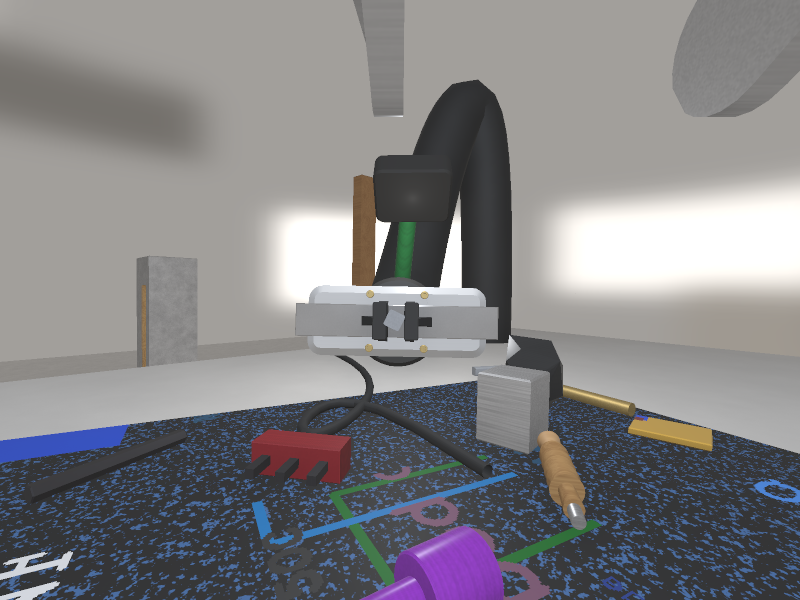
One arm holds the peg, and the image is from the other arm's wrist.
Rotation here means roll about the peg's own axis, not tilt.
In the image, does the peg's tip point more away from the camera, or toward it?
Toward
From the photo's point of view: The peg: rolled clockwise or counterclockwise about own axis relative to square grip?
Clockwise
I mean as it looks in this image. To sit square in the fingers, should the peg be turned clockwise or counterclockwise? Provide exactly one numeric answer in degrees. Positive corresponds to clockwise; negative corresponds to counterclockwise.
-24.4
